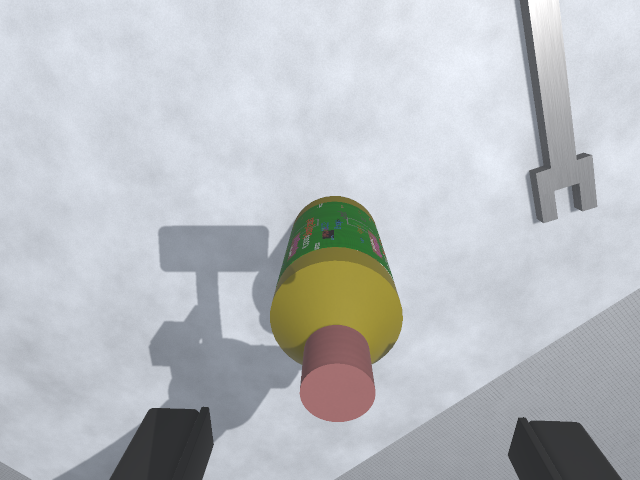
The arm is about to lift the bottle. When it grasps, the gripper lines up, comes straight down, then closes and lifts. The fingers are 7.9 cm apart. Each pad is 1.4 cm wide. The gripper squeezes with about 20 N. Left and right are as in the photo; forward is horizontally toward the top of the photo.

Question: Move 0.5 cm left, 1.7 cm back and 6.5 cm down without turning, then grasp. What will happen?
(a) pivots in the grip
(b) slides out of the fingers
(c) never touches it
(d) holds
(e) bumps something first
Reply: d
